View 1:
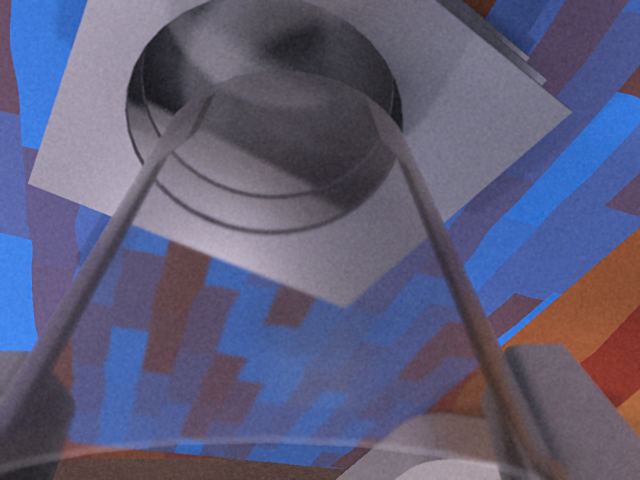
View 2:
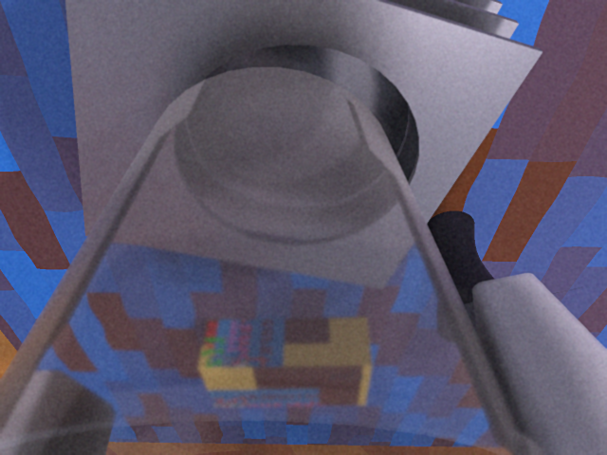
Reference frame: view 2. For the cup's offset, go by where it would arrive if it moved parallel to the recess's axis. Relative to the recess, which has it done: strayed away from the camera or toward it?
toward

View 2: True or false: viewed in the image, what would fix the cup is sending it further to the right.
True
